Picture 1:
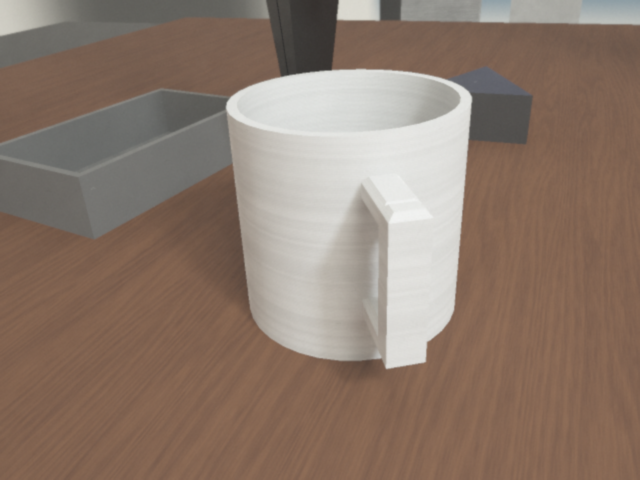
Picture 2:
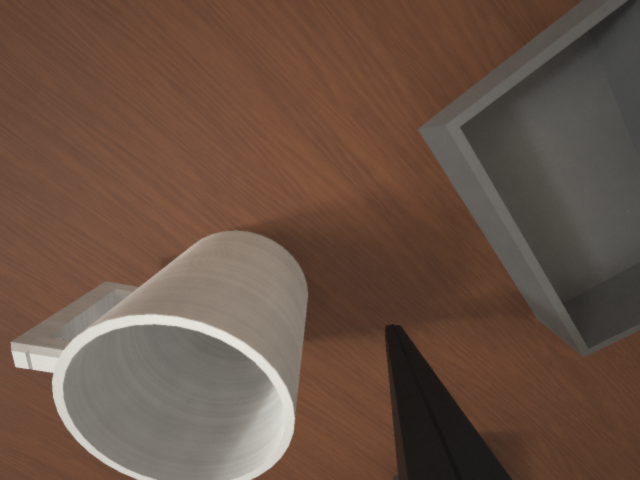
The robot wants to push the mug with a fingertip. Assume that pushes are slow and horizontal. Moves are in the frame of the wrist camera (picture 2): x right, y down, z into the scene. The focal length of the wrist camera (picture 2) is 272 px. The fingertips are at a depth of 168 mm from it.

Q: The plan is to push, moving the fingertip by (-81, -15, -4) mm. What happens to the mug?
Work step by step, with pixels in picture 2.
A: The push goes from (392, 328) to (258, 306).
In picture 2, it goes mostly left.
The center of mass is at (212, 326). Projected to the push's height, it's at (227, 300).
The push's line passes through the center of mass.
Pushing left, through the center of mass, slides it with almost no turn.
Answer: It slides along with almost no turn.
